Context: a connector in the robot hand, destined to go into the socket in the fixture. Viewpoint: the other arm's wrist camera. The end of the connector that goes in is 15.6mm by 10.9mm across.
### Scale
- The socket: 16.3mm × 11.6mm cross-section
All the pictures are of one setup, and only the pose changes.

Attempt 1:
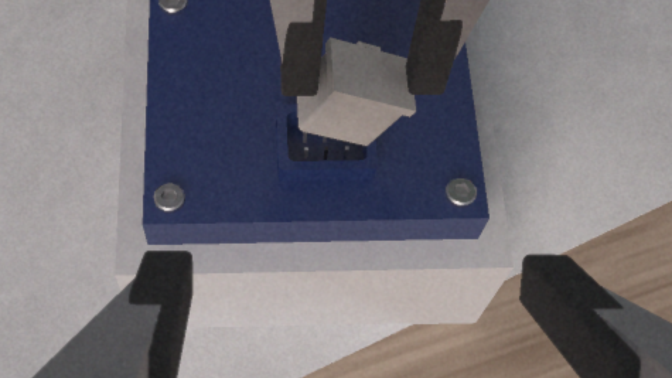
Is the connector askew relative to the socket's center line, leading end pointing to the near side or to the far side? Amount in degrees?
near side, 6 deg
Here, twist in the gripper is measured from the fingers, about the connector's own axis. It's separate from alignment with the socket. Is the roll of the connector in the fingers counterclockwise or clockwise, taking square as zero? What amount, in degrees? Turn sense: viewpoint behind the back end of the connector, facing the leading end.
0 deg
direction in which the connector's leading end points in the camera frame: [-0.43, 0.41, 0.80]
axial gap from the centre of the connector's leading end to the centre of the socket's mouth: 12.5 mm

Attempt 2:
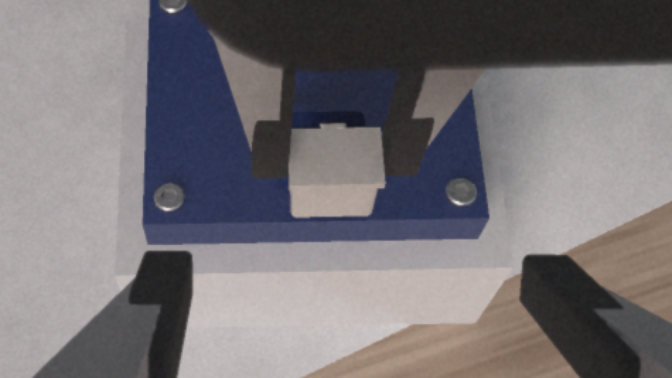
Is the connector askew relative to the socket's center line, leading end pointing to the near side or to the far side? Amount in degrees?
far side, 1 deg
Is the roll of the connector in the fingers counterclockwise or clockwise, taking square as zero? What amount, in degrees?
0 deg
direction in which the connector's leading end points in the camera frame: [0.00, 0.42, 0.91]
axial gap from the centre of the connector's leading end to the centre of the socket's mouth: 5.2 mm

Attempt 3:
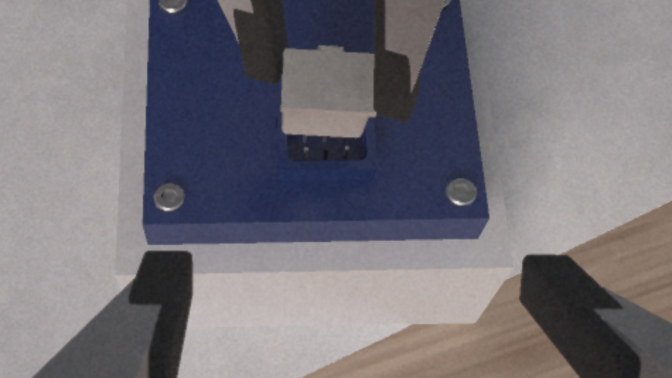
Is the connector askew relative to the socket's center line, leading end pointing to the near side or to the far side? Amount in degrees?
far side, 10 deg
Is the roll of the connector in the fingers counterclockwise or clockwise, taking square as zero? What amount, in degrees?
counterclockwise, 18 deg
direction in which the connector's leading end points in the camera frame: [-0.03, 0.26, 0.96]
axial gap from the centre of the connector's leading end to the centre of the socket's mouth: 11.7 mm

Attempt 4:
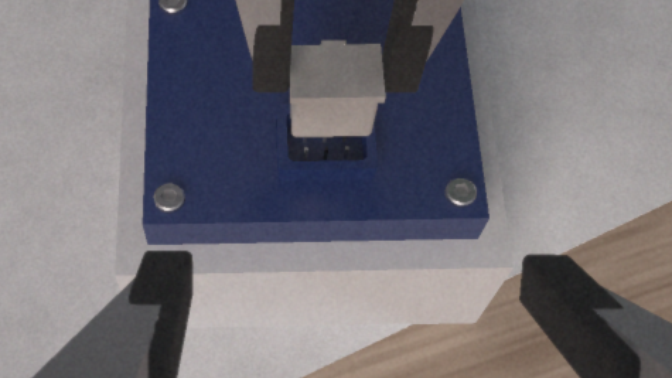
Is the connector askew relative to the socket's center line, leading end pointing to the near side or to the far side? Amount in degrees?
0 deg
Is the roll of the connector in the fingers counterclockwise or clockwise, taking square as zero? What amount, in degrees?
counterclockwise, 1 deg
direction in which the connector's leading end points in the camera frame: [-0.01, 0.43, 0.90]
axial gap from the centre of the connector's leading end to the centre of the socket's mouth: 10.0 mm

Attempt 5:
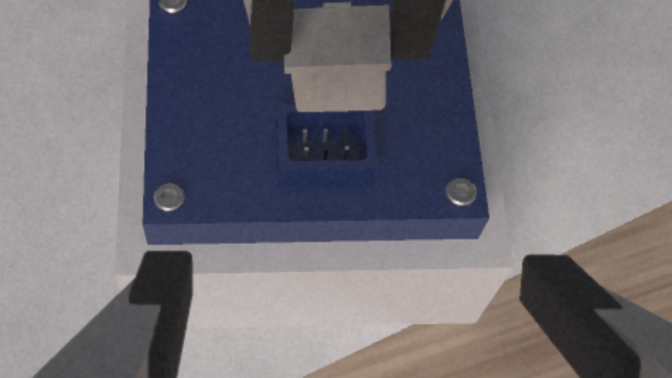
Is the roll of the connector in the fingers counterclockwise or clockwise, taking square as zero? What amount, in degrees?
clockwise, 3 deg
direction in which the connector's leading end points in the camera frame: [0.11, 0.43, 0.90]
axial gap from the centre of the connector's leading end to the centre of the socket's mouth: 28.3 mm

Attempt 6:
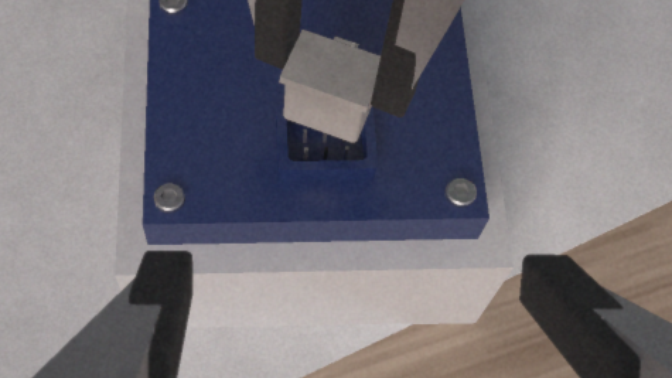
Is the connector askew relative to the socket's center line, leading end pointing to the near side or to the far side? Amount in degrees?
0 deg
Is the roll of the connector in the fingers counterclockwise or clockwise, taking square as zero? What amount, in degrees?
counterclockwise, 3 deg
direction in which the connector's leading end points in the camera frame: [-0.01, 0.43, 0.90]
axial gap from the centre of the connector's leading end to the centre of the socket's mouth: 7.9 mm

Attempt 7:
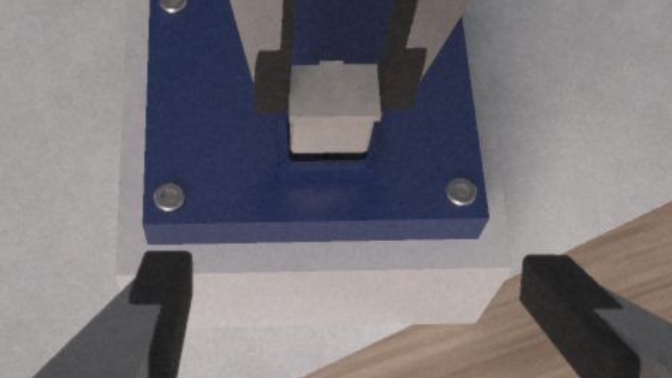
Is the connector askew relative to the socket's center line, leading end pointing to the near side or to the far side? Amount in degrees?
0 deg
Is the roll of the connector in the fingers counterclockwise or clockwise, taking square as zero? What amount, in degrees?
0 deg
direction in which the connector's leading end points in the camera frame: [-0.01, 0.43, 0.90]
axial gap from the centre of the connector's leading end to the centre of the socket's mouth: 2.7 mm

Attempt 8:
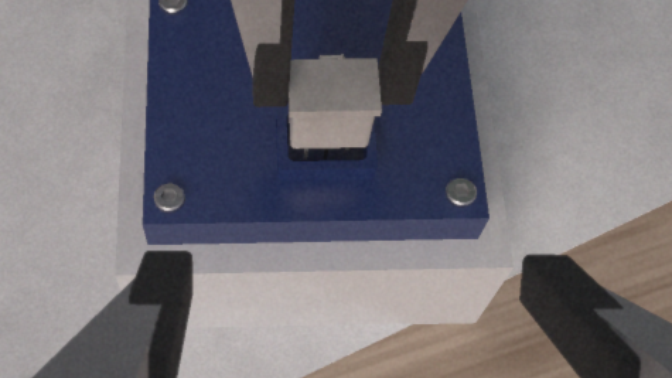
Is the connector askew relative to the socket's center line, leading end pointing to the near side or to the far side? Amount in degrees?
0 deg
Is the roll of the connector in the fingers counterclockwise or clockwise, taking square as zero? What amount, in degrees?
0 deg
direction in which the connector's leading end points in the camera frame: [-0.01, 0.43, 0.90]
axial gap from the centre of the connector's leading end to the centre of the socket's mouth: 4.7 mm
